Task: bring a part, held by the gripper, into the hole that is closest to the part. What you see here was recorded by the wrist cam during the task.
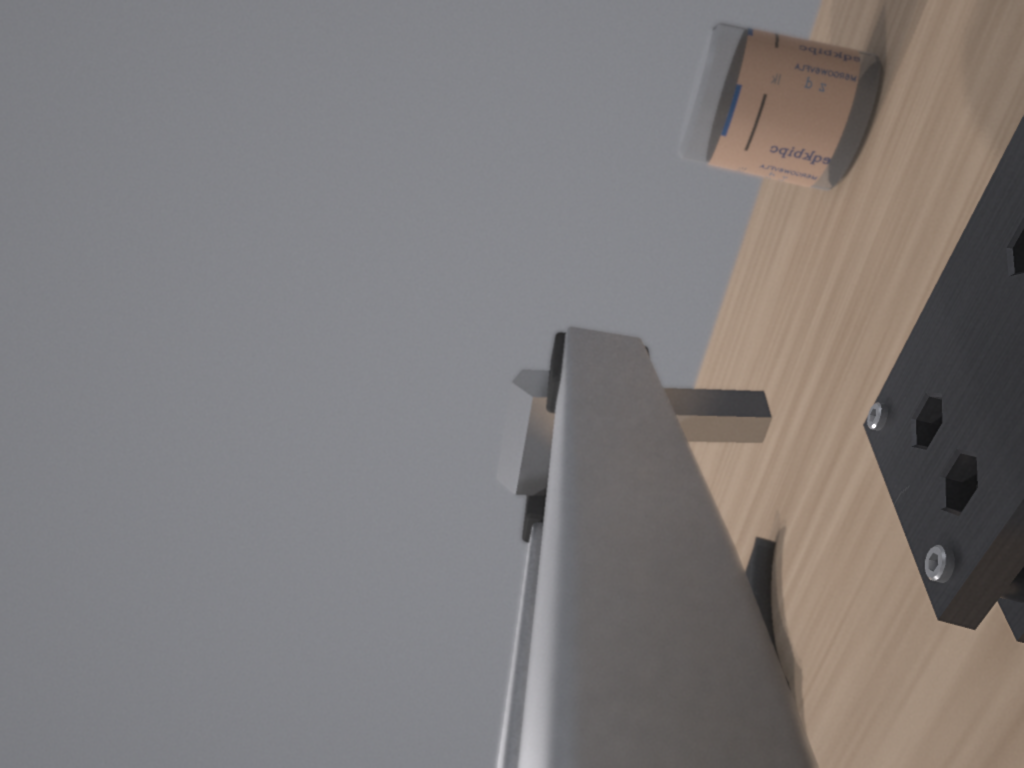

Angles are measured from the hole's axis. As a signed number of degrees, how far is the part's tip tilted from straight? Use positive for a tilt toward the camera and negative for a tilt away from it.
-18°
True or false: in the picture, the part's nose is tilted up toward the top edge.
True
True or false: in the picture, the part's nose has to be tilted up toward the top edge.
False
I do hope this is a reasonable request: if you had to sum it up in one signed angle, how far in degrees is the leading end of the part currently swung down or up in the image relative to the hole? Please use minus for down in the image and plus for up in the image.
+11°
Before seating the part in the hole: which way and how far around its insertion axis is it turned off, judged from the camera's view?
counterclockwise 3°
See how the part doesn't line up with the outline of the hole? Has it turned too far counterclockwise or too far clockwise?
counterclockwise
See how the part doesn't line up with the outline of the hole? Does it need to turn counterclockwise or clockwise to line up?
clockwise
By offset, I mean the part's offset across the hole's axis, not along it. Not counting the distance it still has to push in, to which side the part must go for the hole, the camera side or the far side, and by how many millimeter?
To the camera side, 3.3 mm.
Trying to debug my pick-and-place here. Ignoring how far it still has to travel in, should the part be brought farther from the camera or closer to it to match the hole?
Closer
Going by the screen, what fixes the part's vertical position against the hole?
Bring it lower
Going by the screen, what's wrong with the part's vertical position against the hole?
It's high
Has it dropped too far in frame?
No
